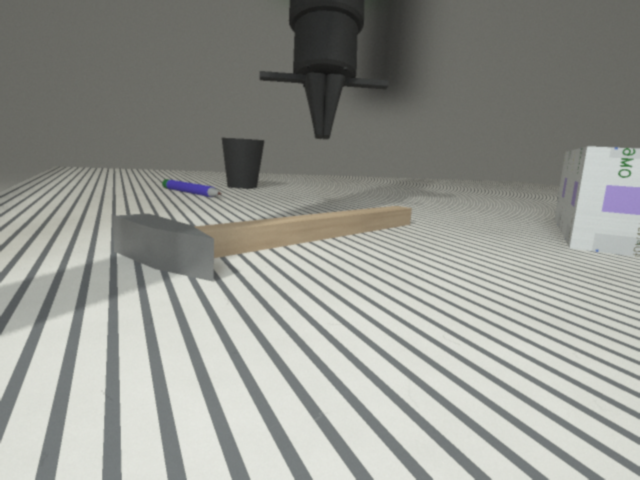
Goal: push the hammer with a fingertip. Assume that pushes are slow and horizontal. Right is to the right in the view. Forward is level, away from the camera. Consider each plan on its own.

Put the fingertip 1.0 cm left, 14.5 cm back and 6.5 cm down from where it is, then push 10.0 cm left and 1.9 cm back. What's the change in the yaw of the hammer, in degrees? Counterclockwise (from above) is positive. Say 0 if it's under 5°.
49

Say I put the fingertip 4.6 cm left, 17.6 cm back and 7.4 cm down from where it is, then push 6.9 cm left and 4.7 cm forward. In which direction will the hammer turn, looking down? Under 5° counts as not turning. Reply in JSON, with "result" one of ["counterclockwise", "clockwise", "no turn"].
{"result": "counterclockwise"}

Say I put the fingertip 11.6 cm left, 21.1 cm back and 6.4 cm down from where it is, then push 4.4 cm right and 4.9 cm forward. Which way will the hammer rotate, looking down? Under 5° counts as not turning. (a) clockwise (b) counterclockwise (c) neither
c

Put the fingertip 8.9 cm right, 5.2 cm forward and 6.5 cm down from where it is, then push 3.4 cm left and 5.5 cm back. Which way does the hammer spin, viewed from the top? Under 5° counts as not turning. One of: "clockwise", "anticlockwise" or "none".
none
